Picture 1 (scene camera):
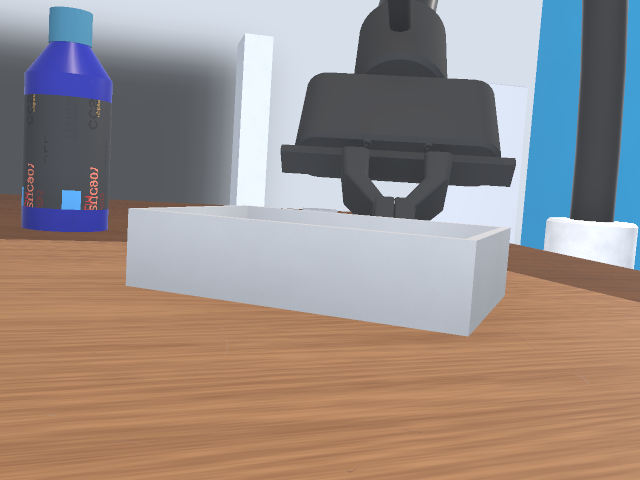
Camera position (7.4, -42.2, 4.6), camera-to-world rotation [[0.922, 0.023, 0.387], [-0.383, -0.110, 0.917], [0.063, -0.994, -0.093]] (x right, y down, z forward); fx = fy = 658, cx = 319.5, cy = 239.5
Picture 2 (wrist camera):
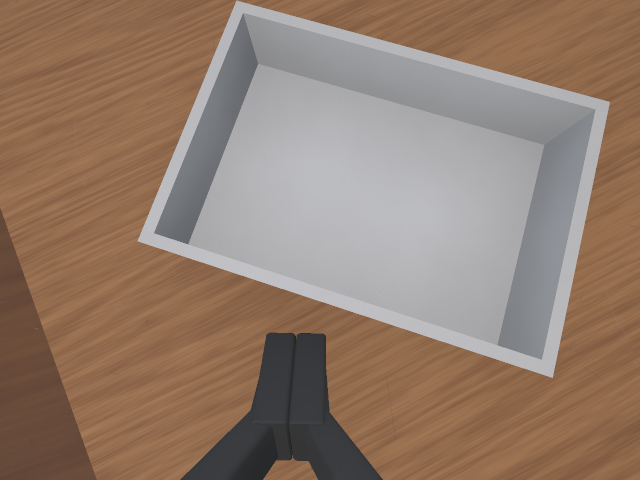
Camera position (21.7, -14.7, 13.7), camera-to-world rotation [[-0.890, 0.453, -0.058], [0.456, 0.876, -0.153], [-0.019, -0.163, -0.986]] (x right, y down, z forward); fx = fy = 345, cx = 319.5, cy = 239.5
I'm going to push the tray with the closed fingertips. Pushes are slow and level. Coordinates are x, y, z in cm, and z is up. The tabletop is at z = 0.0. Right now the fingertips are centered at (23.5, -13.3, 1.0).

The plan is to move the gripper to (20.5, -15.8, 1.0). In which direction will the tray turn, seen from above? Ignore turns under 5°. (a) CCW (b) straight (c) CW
b
